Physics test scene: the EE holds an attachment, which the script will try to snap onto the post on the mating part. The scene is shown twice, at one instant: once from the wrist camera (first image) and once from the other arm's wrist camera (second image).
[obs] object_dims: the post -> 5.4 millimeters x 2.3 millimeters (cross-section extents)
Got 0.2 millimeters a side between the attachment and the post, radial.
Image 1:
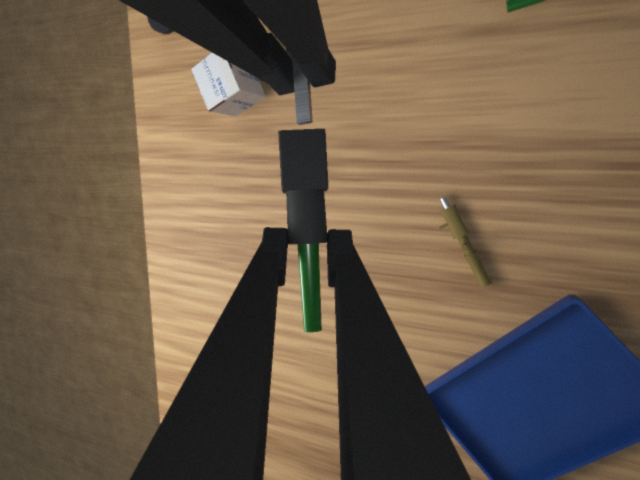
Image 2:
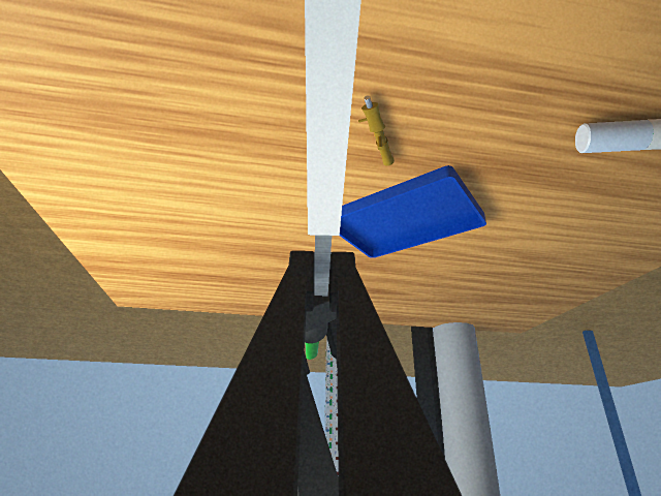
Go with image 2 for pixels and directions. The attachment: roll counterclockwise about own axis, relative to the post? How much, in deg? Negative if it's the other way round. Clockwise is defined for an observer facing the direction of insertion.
-26
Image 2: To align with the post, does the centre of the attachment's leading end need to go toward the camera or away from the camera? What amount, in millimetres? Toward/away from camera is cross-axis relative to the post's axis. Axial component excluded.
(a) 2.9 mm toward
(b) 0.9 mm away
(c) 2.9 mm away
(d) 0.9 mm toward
a
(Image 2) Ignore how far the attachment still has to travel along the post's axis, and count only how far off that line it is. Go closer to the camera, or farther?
Closer.
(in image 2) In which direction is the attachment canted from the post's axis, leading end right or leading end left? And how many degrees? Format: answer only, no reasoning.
1° right
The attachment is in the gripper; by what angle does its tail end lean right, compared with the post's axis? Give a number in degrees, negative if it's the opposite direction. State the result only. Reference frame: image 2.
-1
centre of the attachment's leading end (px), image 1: (301, 133)
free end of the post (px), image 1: (304, 123)
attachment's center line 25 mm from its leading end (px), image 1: (305, 201)
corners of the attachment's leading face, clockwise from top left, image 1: (277, 130), (325, 128), (323, 136), (280, 138)
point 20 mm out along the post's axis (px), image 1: (308, 179)
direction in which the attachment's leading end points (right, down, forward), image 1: [-0.05, -1.00, -0.03]
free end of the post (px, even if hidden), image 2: (321, 293)
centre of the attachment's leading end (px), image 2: (314, 290)
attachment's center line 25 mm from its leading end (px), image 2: (313, 316)
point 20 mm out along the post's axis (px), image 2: (320, 315)
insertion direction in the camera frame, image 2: [0.04, -0.57, -0.82]
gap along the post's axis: 2.6 mm
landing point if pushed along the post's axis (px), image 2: (314, 287)
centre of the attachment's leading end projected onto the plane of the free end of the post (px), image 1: (301, 126)
